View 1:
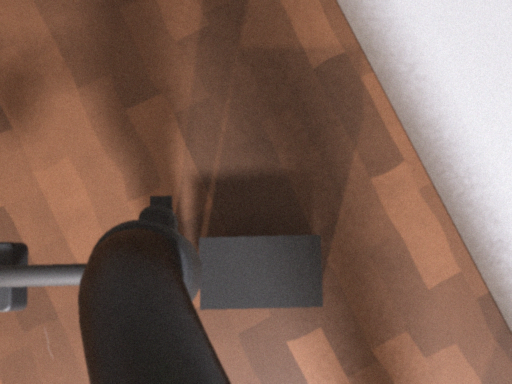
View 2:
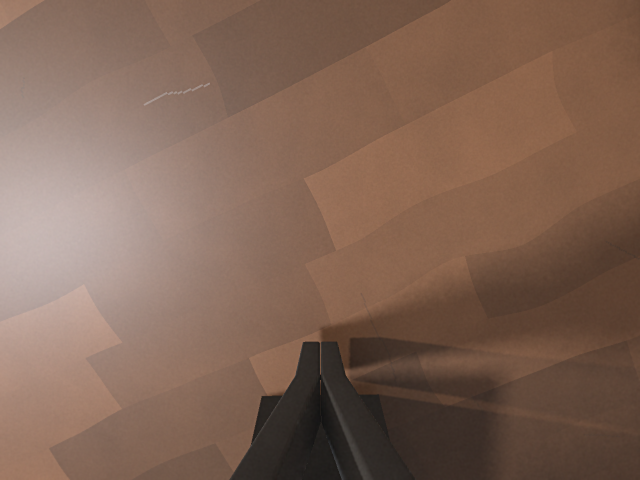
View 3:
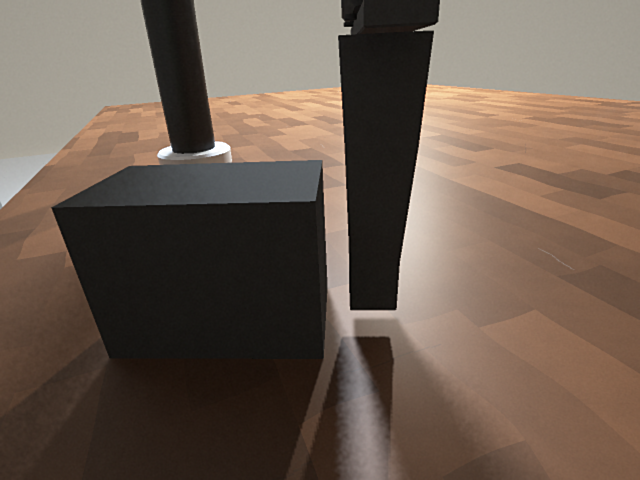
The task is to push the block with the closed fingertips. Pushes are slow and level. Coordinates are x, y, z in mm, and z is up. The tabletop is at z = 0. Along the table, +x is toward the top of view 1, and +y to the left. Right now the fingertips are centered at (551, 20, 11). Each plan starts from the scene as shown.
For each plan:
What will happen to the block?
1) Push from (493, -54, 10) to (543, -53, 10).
It slides along with almost no turn.
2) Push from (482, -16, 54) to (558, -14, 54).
It slides, and turns clockwise by about 35° (seen from above).
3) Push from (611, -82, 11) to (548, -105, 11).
It slides, and turns clockwise by about 45° (seen from above).
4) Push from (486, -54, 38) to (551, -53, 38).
It slides along with almost no turn.
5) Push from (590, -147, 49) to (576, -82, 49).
It slides, and turns counterclockwise by about 5° (seen from above).
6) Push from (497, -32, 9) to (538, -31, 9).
It slides, and turns clockwise by about 25° (seen from above).
